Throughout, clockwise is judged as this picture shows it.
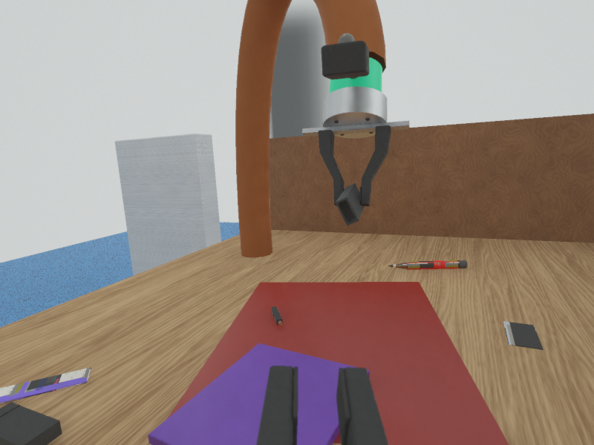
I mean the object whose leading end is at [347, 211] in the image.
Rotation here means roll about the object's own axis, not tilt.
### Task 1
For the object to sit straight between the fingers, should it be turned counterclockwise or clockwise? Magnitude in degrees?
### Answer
23.5 degrees clockwise
